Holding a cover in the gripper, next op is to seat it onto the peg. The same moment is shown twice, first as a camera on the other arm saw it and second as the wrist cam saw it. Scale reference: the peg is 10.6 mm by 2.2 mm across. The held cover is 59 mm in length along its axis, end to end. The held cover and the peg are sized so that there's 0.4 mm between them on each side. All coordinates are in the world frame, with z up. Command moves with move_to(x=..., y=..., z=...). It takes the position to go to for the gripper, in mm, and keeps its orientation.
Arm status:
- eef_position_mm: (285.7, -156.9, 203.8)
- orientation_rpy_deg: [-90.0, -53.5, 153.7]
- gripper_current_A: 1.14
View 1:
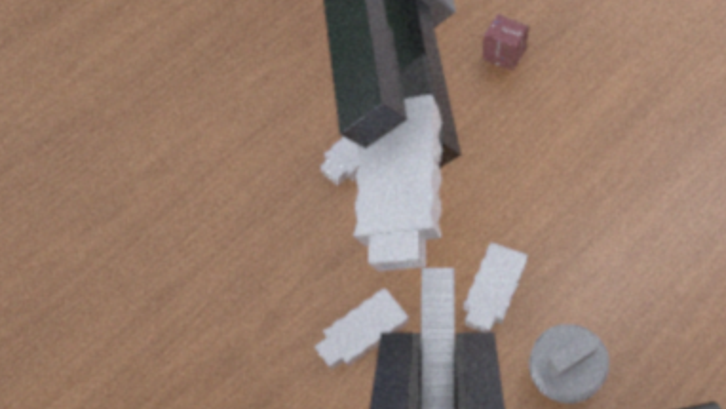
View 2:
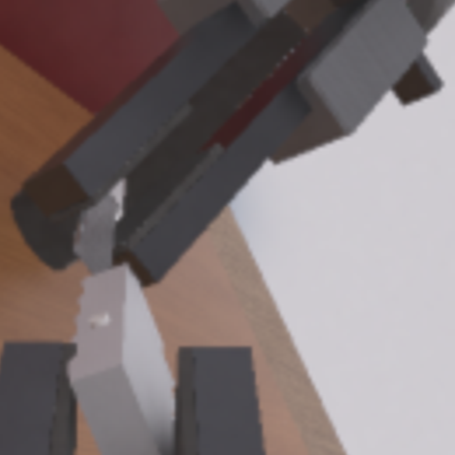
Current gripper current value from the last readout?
1.14 A
